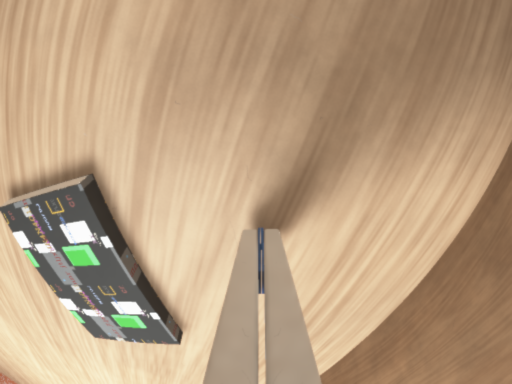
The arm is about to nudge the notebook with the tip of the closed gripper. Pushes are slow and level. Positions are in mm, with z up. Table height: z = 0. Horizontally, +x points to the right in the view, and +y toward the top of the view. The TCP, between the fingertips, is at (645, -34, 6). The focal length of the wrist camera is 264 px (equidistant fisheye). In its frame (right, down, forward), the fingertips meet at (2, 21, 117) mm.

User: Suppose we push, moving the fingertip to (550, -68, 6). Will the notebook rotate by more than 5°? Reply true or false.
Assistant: false

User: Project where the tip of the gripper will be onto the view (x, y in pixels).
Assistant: (101, 276)

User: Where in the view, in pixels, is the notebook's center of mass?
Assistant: (89, 280)

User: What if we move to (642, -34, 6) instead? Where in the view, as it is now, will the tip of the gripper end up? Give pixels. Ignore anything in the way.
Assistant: (254, 239)
